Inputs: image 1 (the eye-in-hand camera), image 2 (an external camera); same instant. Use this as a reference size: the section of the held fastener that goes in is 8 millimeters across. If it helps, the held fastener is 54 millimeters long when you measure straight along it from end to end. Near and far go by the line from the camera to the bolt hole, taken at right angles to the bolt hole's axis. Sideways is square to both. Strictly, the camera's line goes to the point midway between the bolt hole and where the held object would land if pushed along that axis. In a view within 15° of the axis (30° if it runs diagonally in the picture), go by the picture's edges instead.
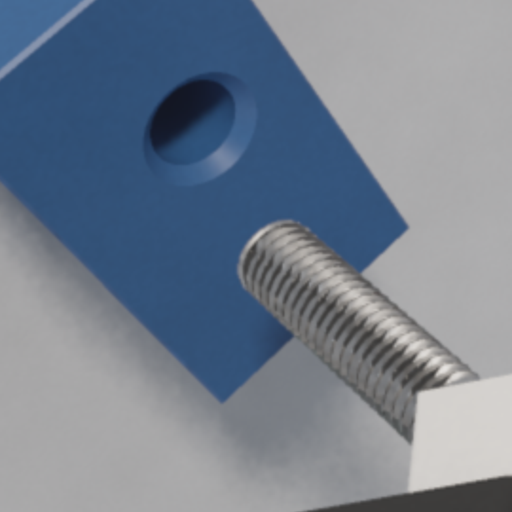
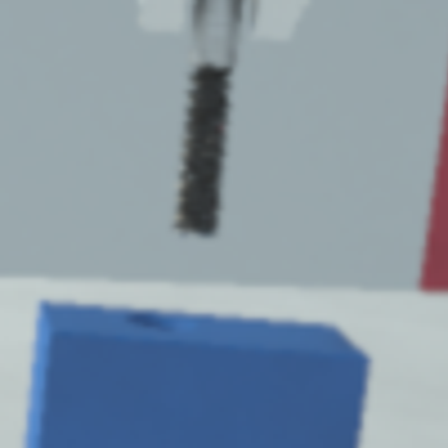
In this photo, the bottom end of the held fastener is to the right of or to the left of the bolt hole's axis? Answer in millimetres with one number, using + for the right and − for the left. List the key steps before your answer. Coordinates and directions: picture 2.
Tip at [195, 233], bolt hole at [160, 321]
Gap along the axis ≈ 15.8 mm
Pushed straight in, it lands at [184, 327]
Its miss has a component of 23.9 px to the right
Scale that way ≈ 6.05 px/mm
Offset = 23.9 / 6.05 = 4.0 mm
=> +4.0
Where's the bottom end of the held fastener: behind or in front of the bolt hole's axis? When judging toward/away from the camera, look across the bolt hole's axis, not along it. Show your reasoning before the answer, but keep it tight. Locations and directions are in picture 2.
Picture 2: tip at [195, 233], bolt hole at [160, 321]
Picture 1: tip at [273, 255], bolt hole at [201, 129]
Let g be the gap along the axis, d the offset away from picture 2's camera, and s the offset to the right in picture 2
s ≈ 3.9 mm
In picture 2 it looks 15.0 mm out along the axis: 0.98 g + 0.17 d = 15.0
In picture 1 it looks 4.2 mm across the axis (down is positive): -0.96 d + 0.26 s = 4.2
Solving: g = 15.9 mm, d = -3.3 mm
=> in front
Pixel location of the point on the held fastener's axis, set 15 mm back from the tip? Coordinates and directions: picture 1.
[365, 338]
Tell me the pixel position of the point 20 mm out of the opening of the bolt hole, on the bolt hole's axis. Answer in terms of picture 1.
[311, 229]
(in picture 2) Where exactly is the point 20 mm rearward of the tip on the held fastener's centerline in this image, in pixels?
[207, 111]
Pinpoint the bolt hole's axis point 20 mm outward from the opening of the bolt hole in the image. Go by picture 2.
[174, 203]
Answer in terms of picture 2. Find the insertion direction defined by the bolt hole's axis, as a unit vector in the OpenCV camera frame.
[-0.08, 0.97, 0.22]
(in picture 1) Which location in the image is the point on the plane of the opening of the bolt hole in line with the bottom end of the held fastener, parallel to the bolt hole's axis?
[189, 176]
